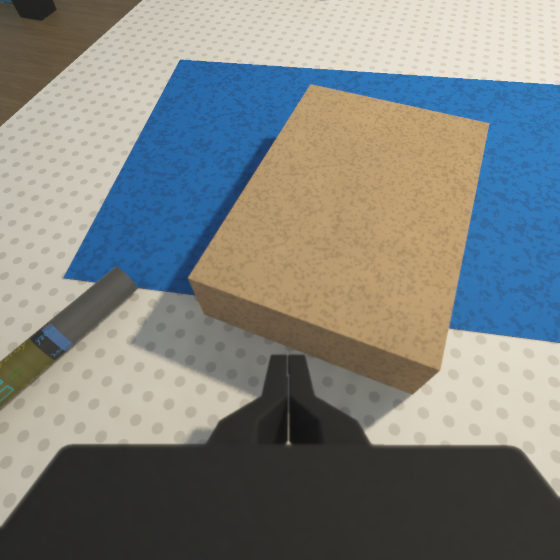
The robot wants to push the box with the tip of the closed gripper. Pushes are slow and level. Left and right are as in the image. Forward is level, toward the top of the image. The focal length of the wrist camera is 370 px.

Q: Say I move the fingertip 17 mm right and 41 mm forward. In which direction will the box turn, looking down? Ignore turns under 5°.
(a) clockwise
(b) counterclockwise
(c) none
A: c

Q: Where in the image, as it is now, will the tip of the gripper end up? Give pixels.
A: (324, 284)

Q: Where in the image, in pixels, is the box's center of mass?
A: (353, 214)

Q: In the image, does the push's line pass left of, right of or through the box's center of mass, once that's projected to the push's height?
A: Through it

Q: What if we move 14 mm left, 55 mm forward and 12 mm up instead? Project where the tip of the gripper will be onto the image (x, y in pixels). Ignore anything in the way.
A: (253, 243)

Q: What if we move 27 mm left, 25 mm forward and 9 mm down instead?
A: (226, 326)

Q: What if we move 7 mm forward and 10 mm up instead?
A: (287, 351)
